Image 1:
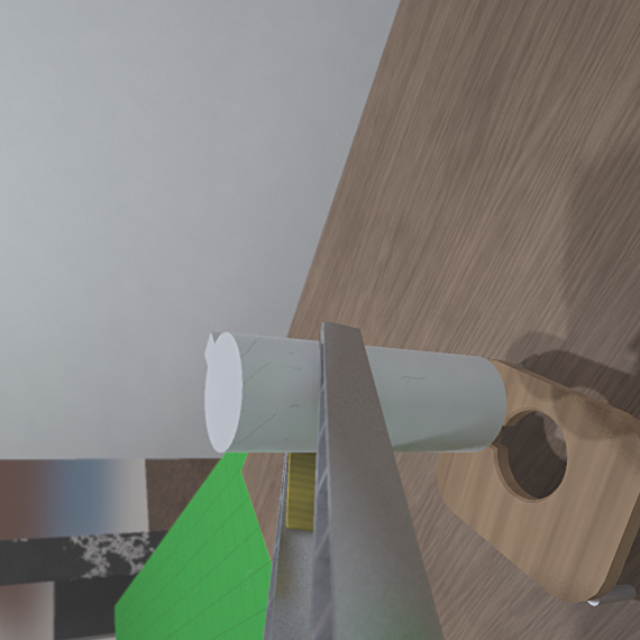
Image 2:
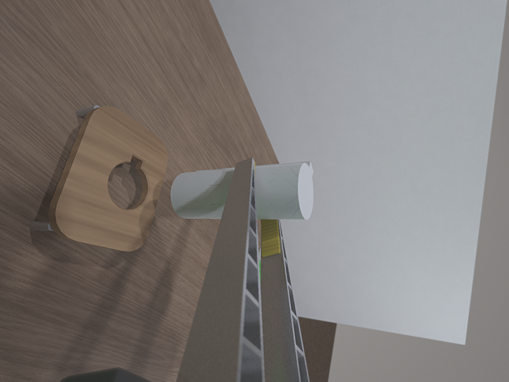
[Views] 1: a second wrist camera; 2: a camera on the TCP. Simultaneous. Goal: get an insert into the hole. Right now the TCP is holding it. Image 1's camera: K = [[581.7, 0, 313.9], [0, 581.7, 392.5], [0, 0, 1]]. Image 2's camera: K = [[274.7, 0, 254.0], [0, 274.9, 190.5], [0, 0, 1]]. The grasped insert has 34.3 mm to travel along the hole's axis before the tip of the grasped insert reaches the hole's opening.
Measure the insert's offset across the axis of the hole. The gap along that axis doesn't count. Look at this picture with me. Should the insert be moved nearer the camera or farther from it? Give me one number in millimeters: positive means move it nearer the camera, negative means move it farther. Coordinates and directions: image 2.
+17 mm

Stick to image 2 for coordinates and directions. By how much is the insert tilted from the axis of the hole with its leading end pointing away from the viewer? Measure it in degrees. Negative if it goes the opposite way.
0

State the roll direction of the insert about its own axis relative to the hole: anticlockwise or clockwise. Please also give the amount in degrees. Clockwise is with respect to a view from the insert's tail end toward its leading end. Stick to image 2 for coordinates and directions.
23° clockwise

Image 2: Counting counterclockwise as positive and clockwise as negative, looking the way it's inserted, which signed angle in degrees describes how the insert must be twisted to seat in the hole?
23°

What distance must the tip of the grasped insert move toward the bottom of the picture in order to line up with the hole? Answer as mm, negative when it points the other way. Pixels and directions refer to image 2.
-8

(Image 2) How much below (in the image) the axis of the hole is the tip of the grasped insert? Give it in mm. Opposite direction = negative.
8
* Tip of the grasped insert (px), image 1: [470, 404]
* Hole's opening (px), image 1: [527, 454]
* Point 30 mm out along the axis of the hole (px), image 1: [463, 454]
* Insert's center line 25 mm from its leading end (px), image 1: [406, 401]
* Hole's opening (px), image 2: [130, 185]
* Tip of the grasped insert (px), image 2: [186, 195]
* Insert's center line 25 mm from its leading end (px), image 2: [217, 194]
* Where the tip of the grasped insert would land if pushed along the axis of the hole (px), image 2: [150, 196]
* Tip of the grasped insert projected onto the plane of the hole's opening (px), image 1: [546, 407]

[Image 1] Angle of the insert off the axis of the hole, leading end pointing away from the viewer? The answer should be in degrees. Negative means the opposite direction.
0
